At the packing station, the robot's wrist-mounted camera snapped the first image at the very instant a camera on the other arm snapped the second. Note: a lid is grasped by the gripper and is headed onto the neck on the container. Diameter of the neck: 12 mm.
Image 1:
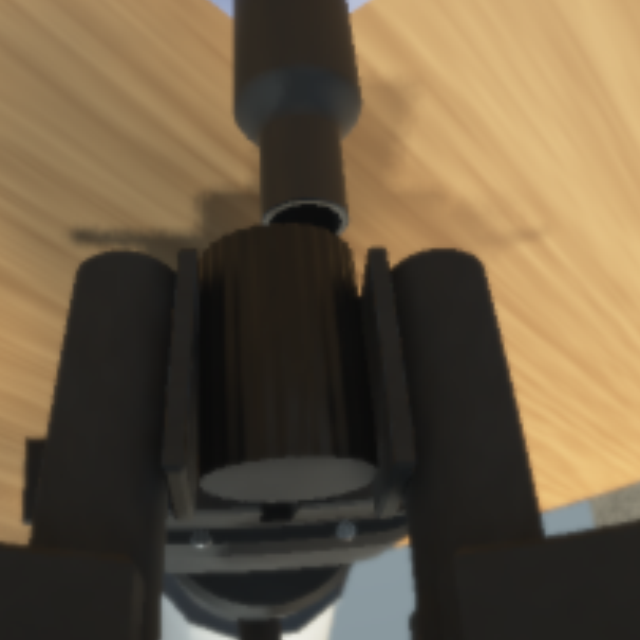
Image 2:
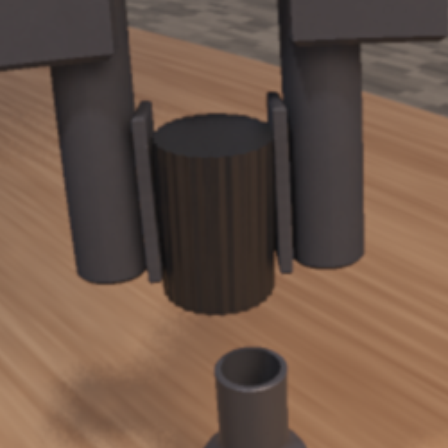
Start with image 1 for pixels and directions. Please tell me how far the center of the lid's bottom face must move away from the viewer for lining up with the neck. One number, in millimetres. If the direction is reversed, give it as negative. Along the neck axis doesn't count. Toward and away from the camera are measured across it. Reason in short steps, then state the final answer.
Image 1: leading end at (276, 265), neck at (305, 224)
Image 2: leading end at (218, 284), neck at (250, 367)
Let g be the gap along the axis, d the offset away from image 1's camera, and s the offset to the right in image 1
s ≈ -3.9 mm
In image 1 it looks 4.5 mm out along the axis: 0.83 g + 0.55 d + 0.01 s = 4.5
In image 2 it looks 13.7 mm out along the axis: 0.79 g - 0.61 d + 0.05 s = 13.7
Solving: g = 11.1 mm, d = -8.4 mm
Final answer: 8.4
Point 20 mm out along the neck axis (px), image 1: (313, 360)
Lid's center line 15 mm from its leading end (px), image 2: (215, 202)
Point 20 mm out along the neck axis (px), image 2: (246, 261)
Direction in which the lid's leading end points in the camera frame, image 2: [0.02, 0.86, 0.51]
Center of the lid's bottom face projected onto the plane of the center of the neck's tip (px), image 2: (222, 339)
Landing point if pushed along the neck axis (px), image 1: (273, 189)
